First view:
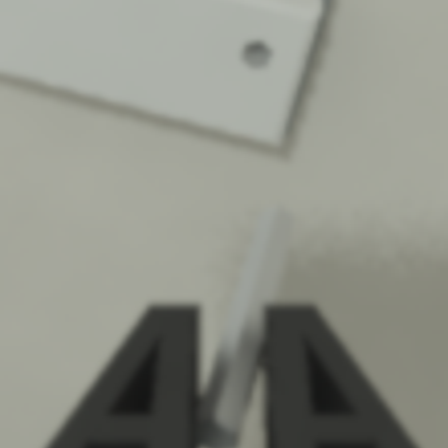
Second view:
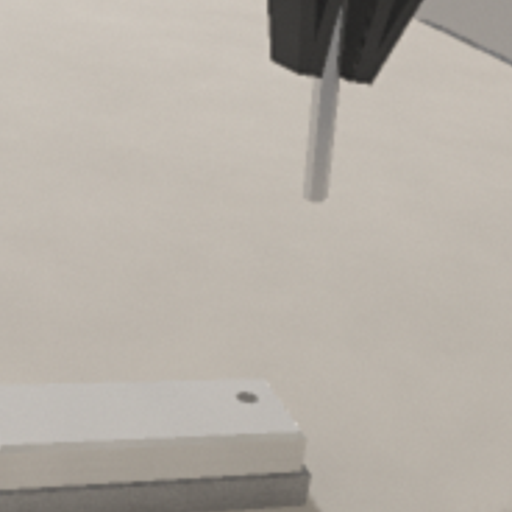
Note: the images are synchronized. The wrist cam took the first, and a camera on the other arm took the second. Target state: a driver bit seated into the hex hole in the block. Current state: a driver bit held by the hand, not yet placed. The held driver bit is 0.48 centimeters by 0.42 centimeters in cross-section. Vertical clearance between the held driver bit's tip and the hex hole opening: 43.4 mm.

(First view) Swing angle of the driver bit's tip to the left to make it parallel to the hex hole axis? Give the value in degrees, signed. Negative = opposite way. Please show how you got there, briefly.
Tip at (277, 221)
30 mm back along its center line: (233, 374)
If it were straight, that would be at (261, 381)
The difference has a component of 28.7 px to the left
At about 10.11 px/mm, that's 28.7 / 10.11 = 2.8 mm
Its rear end leans asin(2.8 / 30) = 5° that way, so its tip points to the right
=> 5
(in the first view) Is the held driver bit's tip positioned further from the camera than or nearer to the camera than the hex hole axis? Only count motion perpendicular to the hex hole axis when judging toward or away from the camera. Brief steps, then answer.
The first view: tip at (277, 221), hex hole at (256, 55)
The second view: tip at (315, 198), hex hole at (247, 397)
Let g be the gap along the axis, d the offset away from the first view's camera, and s the offset to the right in the first view
s ≈ 6.0 mm
In the first view it looks 19.6 mm out along the axis: 0.4 g + 0.91 d - 0.04 s = 19.6
In the second view it looks 38.9 mm out along the axis: 0.88 g - 0.4 d + 0.24 s = 38.9
Solving: g = 43.7 mm, d = 2.6 mm
=> further
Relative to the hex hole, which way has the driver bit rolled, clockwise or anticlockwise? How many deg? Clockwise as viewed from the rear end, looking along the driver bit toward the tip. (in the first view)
Hard to tell from this view: probably between 14° clockwise and 20° anticlockwise. I'd look again from closer, or from another side.
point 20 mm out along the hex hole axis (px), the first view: (246, 112)
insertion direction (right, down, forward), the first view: [0.09, -0.46, 0.88]
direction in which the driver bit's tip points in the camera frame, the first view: [0.18, -0.43, 0.88]
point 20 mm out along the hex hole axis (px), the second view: (262, 308)
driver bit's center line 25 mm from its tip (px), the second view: (328, 63)
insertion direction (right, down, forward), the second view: [-0.17, 0.87, 0.46]
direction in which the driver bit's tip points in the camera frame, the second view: [-0.08, 0.86, 0.50]
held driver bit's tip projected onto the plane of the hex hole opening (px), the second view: (277, 400)
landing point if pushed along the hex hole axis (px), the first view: (292, 74)
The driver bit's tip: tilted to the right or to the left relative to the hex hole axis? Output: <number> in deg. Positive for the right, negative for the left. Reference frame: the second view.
5
